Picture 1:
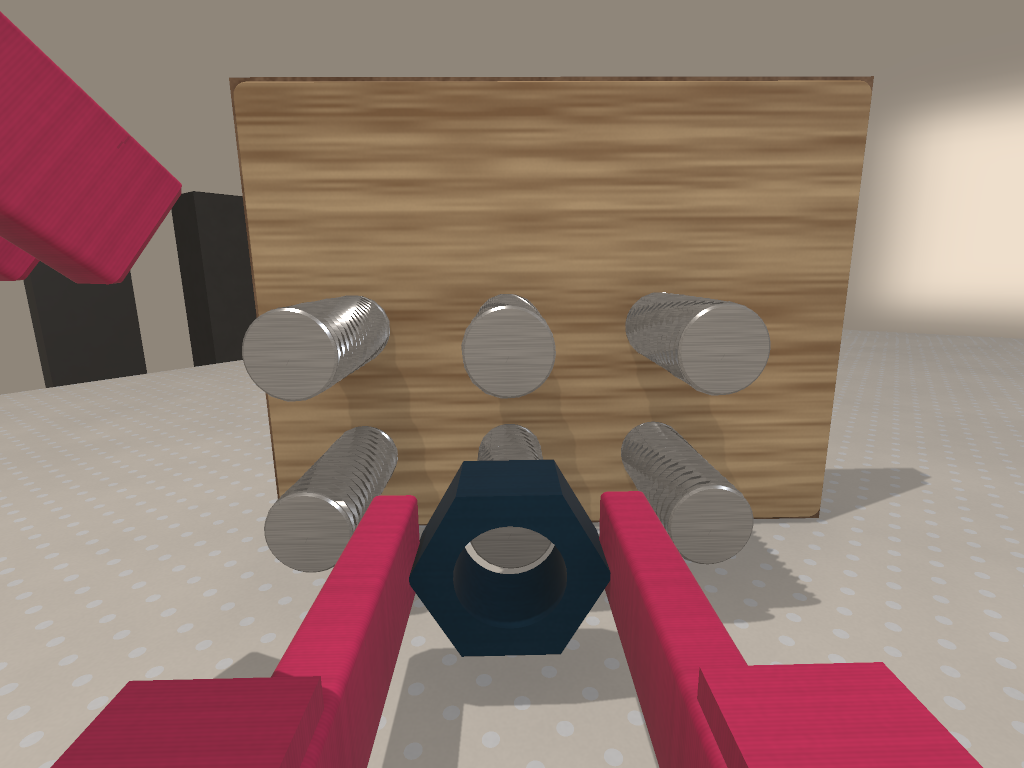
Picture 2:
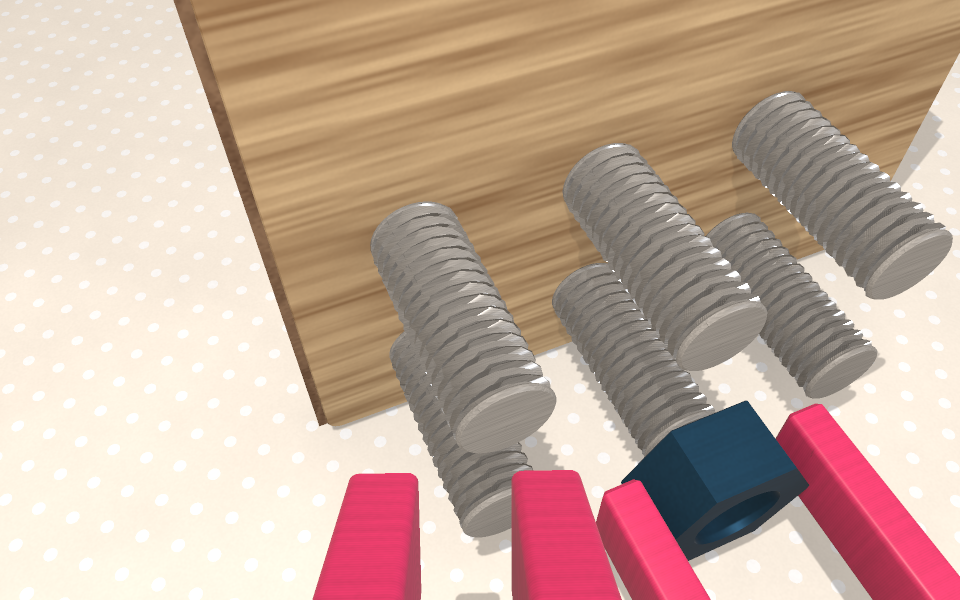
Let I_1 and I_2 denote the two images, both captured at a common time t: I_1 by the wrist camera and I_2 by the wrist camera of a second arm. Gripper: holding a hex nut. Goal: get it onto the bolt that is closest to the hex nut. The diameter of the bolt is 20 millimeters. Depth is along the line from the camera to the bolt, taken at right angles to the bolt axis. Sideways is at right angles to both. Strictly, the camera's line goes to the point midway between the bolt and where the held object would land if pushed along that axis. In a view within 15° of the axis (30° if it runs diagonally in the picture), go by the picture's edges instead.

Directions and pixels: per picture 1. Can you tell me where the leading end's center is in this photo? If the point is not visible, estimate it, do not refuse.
(509,530)

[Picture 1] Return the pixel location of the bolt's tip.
(511,530)

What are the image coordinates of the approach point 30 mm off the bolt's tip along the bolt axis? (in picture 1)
(513,623)

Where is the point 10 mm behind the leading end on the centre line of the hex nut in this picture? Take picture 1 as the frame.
(510,557)

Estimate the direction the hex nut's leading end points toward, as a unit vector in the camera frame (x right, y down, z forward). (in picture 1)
[-0.02, -0.21, 0.98]

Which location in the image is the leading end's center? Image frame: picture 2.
(693,450)

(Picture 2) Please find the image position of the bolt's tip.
(684,440)

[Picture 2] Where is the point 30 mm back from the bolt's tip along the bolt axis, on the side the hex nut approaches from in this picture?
(763,561)

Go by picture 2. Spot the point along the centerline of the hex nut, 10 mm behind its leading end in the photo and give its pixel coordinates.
(718,489)

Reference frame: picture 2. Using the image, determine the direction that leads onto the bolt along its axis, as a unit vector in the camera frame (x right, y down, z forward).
[-0.39, -0.72, 0.58]

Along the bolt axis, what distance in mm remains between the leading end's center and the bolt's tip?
4 mm

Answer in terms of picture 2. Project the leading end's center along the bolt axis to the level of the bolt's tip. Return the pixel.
(684,437)

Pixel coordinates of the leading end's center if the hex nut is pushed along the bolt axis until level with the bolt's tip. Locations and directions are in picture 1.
(509,522)

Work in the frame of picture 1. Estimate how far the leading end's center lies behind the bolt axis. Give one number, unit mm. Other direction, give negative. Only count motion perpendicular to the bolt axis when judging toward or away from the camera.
-2

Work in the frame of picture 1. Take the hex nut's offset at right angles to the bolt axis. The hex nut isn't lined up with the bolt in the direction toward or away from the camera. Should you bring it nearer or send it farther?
Farther

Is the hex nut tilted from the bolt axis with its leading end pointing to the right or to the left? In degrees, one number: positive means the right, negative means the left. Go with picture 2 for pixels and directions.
0

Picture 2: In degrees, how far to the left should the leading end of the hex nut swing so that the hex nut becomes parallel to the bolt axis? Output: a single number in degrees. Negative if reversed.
0
